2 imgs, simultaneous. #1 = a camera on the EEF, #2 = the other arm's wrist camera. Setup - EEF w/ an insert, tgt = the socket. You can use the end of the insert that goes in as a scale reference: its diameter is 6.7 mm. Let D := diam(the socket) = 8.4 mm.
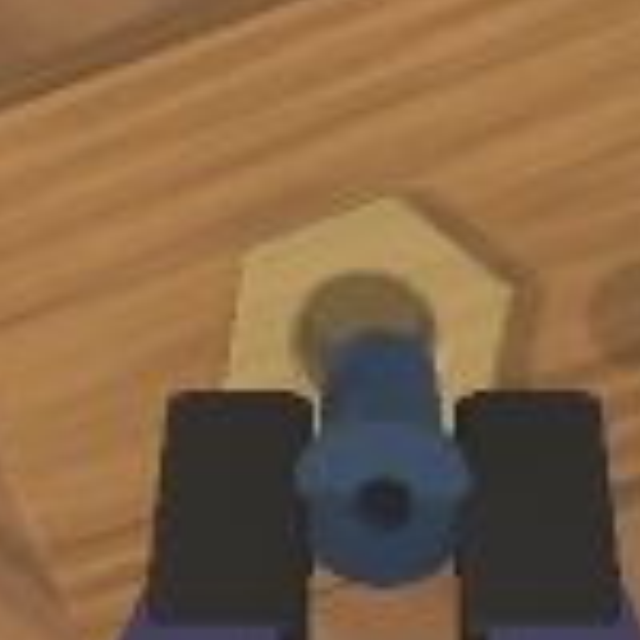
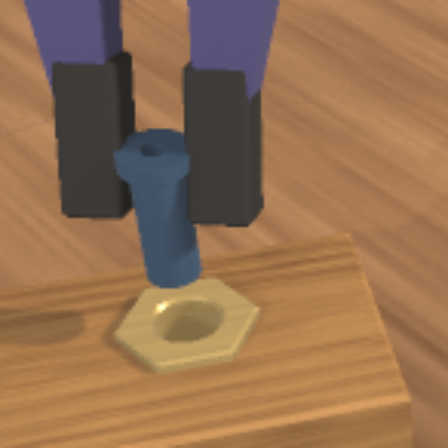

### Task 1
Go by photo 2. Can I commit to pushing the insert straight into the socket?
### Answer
Yes. It's lined up and straight, so slide it straight in.
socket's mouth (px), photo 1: (367, 344)
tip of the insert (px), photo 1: (379, 386)
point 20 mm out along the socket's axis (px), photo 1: (370, 470)
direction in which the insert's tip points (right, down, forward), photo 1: [-0.01, -0.36, 0.93]
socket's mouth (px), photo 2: (187, 318)
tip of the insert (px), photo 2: (174, 271)
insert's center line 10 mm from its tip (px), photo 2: (162, 203)
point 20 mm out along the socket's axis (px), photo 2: (164, 184)
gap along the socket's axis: 7.3 mm
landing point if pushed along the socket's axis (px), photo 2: (182, 318)
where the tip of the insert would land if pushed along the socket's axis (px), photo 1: (377, 344)
